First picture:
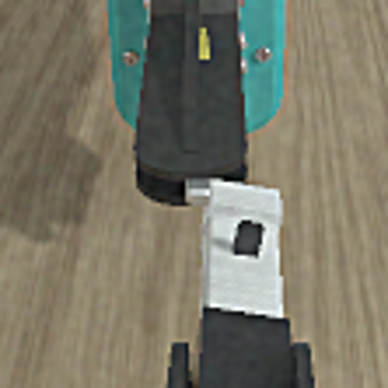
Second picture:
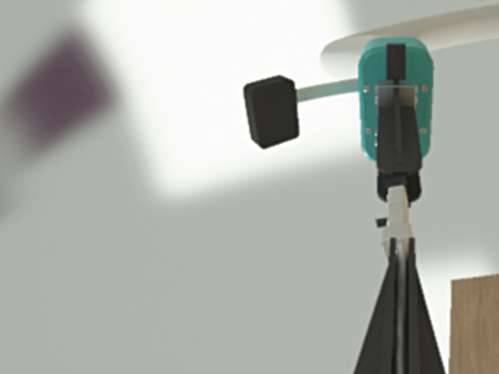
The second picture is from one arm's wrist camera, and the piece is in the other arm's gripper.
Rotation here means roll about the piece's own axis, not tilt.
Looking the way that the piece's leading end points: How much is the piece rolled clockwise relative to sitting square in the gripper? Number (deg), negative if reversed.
11
